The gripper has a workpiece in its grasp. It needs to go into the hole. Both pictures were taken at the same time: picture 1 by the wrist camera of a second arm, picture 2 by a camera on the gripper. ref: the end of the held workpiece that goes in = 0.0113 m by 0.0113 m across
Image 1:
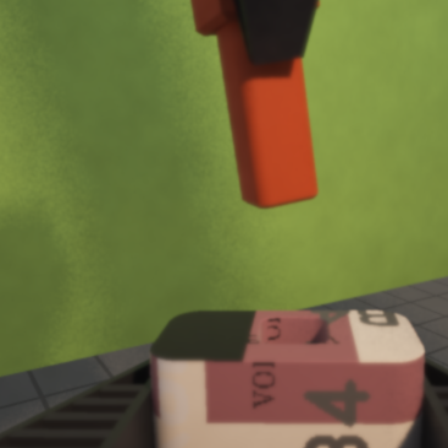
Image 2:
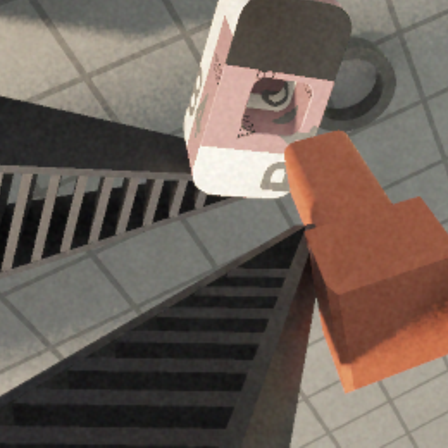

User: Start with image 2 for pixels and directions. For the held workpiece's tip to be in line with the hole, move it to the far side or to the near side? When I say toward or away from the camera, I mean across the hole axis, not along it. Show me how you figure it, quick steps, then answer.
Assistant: Image 2: tip at [319, 163], hole at [277, 107]
Image 1: tip at [279, 199], hole at [293, 329]
Let g be the gap along the axis, d the offset away from image 2's camera, and s the offset to the right in image 2
s ≈ 2.7 mm
In image 2 it looks 11.5 mm out along the axis: 0.54 g + 0.84 d - 0.01 s = 11.5
In image 1 it looks 21.8 mm out along the axis: 0.93 g + 0.22 d + 0.3 s = 21.8
Solving: g = 22.8 mm, d = -0.9 mm
Answer: far side
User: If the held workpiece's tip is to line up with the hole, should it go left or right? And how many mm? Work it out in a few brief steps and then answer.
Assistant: Tip at [319, 163], hole at [277, 107]
Gap along the axis ≈ 22.8 mm
Pushed straight in, it lands at [289, 98]
Its miss has a component of 14.0 px right
Scale that way ≈ 5.18 px/mm
Offset = 14.0 / 5.18 = 2.7 mm
Answer: left, 2.7 mm
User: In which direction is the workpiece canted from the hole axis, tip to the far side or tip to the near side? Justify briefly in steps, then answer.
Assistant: Tip at [319, 163]
30 mm back along its center line: [371, 264]
If it were straight, that would be at [376, 288]
The difference has a component of 21.7 px to the near side
At about 5.28 px/mm, that's 21.7 / 5.28 = 4.1 mm
Its back end leans asin(4.1 / 30) = 8° that way, so its tip points to the far side
Answer: far side
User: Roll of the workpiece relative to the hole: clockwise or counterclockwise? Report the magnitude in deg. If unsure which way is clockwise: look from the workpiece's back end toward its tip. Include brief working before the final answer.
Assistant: Across its tip, its midline runs from [290, 171] to [346, 156]
Matched to the hole, that would run from [291, 160] to [345, 167]
So it's rolled about 25° counterclockwise
Answer: counterclockwise, 25 deg
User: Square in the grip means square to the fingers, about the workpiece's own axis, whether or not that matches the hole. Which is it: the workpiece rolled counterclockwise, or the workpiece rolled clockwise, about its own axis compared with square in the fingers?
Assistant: counterclockwise
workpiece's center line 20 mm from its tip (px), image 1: [263, 81]
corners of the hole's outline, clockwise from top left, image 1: [262, 317], [326, 317], [330, 343], [256, 343]
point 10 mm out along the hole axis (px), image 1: [293, 274]
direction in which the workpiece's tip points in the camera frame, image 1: [0.13, 0.97, 0.21]
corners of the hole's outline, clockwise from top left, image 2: [256, 76], [315, 85], [297, 137], [239, 131]
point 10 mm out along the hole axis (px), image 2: [289, 134]
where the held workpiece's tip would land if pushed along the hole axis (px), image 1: [281, 325]
